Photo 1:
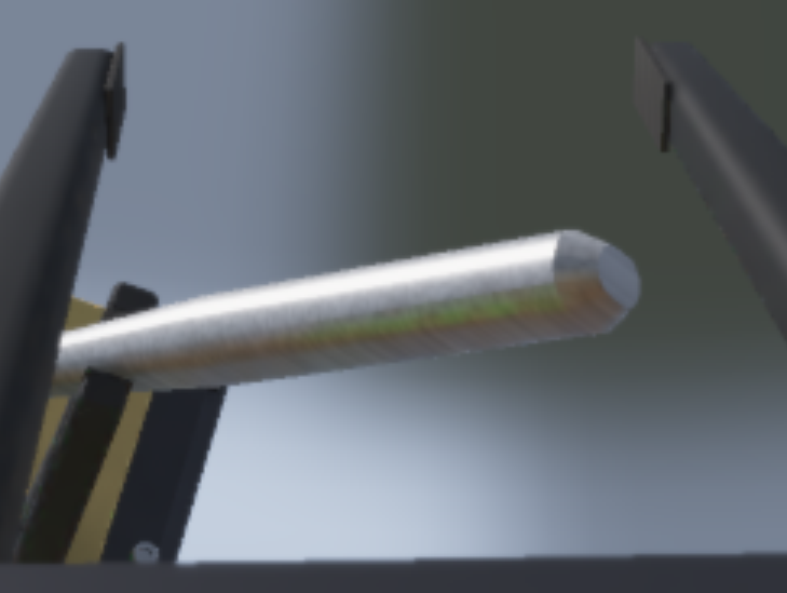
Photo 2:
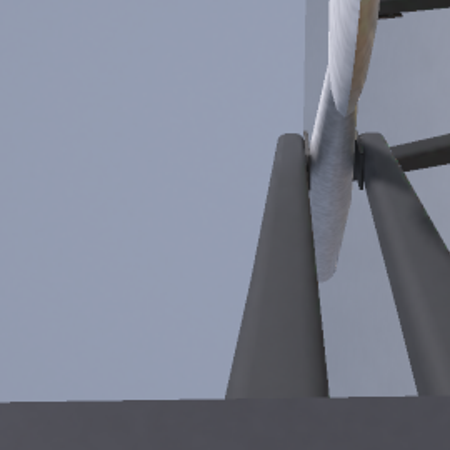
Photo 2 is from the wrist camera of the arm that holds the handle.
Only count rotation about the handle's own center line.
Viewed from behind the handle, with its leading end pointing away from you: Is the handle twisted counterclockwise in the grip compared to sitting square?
no
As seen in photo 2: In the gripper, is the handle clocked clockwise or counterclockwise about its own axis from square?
clockwise
